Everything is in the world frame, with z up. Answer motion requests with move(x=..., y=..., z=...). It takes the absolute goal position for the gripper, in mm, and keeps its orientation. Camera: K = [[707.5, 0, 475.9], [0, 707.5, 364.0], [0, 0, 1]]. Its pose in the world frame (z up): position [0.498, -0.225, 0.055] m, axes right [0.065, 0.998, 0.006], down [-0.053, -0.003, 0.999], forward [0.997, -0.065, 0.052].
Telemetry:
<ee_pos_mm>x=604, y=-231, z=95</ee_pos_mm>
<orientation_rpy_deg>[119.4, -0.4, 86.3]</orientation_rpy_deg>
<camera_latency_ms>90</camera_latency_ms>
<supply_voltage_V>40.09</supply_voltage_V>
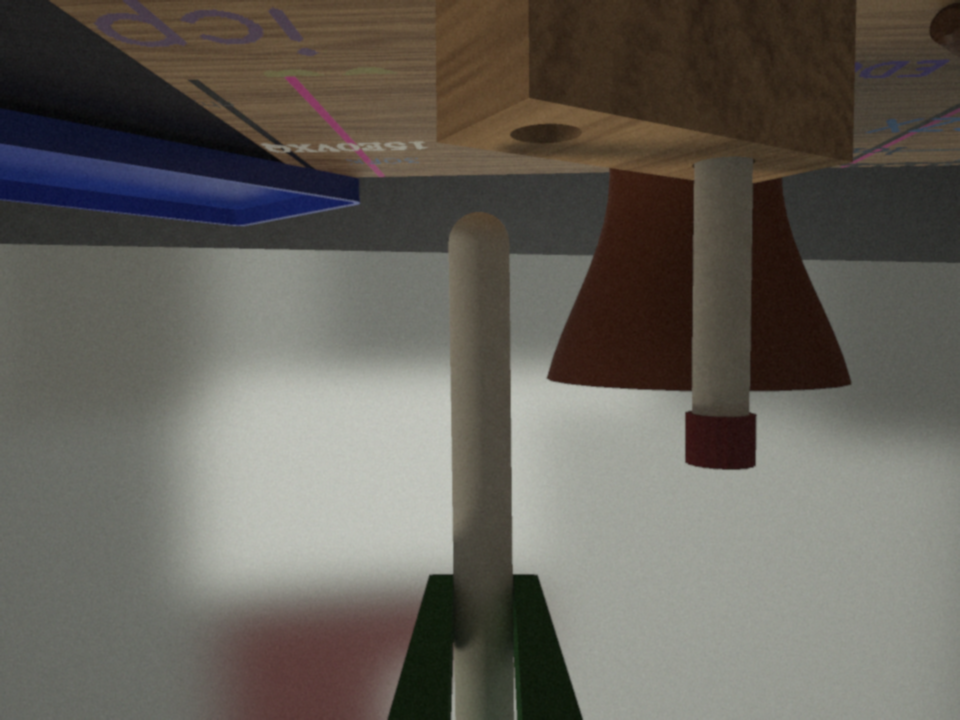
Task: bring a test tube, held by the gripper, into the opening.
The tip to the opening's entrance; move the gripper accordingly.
move(x=598, y=-221, z=86)

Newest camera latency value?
90 ms
